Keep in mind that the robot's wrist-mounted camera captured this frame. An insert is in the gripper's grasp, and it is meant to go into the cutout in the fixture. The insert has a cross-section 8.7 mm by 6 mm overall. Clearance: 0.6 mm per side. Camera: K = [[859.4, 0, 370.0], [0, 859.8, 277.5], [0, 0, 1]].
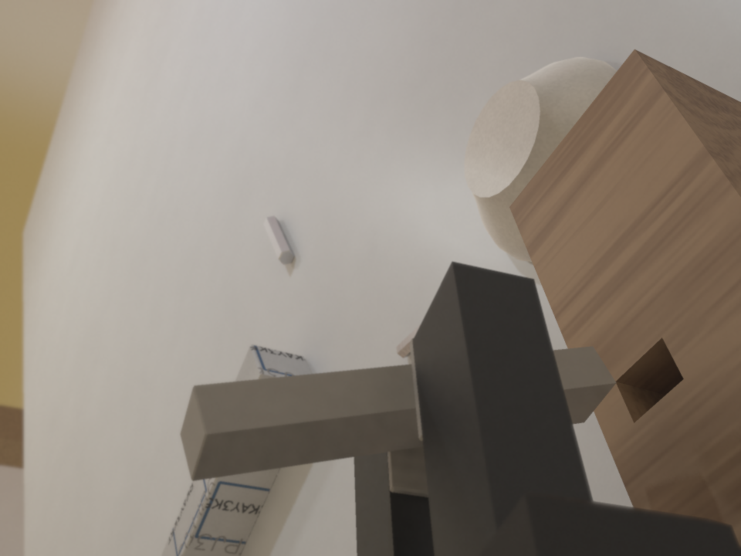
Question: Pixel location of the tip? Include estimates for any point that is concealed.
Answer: (589, 384)
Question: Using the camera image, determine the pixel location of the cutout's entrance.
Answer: (648, 380)
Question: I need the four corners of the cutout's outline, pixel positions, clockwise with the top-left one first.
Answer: (615, 381), (662, 337), (683, 379), (634, 423)
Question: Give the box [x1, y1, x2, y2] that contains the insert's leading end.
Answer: [564, 346, 617, 422]
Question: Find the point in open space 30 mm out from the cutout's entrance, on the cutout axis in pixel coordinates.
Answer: (468, 331)
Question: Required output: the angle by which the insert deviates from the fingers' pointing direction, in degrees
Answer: 71
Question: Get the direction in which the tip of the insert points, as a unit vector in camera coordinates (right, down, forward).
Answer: [0.89, -0.04, 0.45]
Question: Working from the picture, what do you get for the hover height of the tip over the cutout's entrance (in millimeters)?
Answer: 8.9
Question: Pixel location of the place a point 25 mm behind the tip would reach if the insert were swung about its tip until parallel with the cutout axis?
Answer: (431, 343)
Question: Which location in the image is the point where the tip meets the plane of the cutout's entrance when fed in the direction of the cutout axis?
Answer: (638, 397)
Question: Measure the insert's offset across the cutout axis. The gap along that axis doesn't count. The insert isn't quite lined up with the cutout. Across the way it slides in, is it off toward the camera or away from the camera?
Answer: away
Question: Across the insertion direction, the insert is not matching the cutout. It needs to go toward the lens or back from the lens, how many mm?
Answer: Toward the lens, 0.9 mm.
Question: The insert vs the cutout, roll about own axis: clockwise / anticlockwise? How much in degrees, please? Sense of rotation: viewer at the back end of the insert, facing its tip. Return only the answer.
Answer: 0°
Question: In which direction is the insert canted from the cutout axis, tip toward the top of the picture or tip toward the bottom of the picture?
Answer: up
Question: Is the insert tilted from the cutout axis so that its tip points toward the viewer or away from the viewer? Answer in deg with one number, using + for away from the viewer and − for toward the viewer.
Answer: +1
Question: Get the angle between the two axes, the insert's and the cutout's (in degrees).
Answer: 17
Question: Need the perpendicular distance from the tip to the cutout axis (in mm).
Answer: 2.7
